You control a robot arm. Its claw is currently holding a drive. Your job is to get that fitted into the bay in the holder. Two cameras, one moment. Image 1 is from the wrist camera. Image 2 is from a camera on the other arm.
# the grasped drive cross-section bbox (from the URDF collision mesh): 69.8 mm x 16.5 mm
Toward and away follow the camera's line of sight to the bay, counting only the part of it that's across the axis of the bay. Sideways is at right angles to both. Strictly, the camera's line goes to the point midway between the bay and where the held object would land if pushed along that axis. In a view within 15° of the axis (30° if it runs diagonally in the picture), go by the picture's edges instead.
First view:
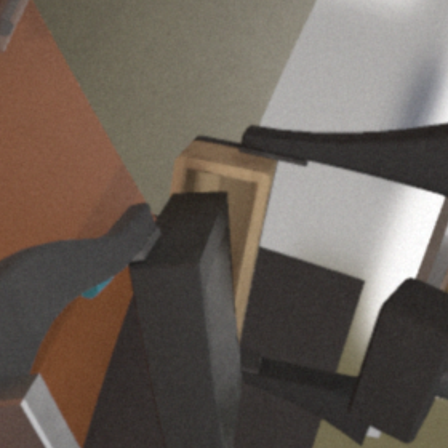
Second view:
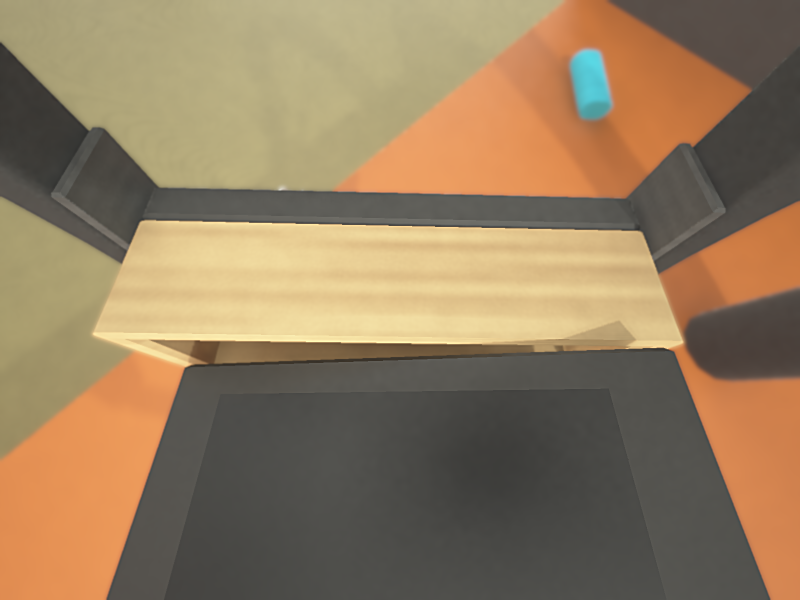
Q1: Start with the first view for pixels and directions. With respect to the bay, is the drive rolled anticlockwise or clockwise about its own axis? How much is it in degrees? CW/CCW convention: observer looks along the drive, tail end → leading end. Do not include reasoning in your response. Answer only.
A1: 13° anticlockwise
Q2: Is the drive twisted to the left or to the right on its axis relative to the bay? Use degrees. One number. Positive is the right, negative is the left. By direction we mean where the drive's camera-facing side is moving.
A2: -13
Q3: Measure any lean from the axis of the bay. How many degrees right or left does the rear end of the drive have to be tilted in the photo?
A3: 2° left.
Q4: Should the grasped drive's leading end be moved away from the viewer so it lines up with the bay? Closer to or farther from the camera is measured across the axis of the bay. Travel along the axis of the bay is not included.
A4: No
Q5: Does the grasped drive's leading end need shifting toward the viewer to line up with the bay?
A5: Yes
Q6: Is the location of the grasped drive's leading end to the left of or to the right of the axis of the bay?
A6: Right
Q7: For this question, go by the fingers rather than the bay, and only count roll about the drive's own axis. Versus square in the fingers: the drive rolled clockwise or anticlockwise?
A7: Clockwise
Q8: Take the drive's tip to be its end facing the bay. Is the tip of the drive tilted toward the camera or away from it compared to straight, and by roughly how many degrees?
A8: Away from the camera, 2°
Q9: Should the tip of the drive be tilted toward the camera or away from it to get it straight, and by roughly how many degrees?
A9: Toward the camera, 2°
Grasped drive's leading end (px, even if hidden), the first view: (209, 294)
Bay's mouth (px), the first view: (202, 284)
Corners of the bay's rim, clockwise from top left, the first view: (186, 169), (255, 184), (219, 379), (162, 366)
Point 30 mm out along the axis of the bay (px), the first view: (181, 335)
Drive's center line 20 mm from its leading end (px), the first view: (199, 327)
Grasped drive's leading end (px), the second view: (403, 370)
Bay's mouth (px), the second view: (393, 360)
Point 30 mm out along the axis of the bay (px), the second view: (389, 576)
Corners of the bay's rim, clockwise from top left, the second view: (135, 340), (643, 348), (568, 374), (212, 369)
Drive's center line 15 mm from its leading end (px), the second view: (401, 473)
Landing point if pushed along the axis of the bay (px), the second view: (403, 357)
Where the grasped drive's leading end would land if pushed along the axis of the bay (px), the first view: (210, 290)
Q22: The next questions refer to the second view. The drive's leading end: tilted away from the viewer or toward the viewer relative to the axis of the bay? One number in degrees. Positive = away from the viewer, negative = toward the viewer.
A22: +3
